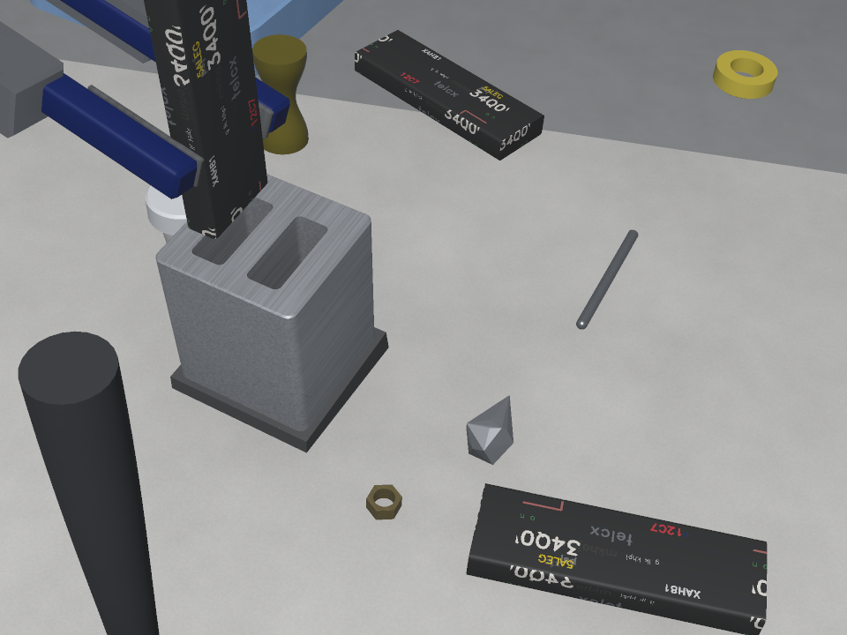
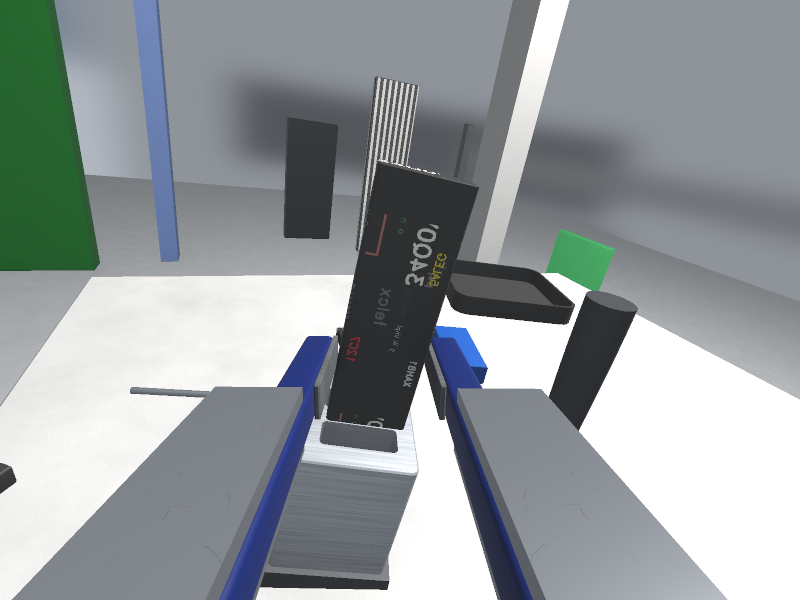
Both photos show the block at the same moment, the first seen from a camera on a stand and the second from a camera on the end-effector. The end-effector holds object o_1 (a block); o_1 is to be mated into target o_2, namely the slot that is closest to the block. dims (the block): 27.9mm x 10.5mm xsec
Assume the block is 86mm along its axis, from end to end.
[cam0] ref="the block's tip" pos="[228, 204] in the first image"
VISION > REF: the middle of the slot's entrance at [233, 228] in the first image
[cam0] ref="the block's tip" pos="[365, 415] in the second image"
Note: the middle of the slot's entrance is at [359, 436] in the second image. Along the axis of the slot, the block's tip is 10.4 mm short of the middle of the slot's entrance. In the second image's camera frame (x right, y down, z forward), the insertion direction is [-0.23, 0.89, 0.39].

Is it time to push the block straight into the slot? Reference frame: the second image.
Yes. It's lined up and straight, so guide it straight in.
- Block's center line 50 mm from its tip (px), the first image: [207, 68]
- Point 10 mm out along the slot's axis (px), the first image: [229, 205]
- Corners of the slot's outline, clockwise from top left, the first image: [244, 192], [275, 205], [221, 266], [189, 252]
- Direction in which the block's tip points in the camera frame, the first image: [-0.02, 0.64, 0.77]
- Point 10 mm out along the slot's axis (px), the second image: [364, 416]
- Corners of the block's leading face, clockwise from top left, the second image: [328, 400], [401, 410], [404, 431], [325, 420]
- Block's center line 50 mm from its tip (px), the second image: [397, 291]
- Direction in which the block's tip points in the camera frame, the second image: [-0.23, 0.89, 0.39]
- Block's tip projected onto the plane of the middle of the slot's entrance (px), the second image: [360, 436]
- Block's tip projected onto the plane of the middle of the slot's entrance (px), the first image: [232, 228]
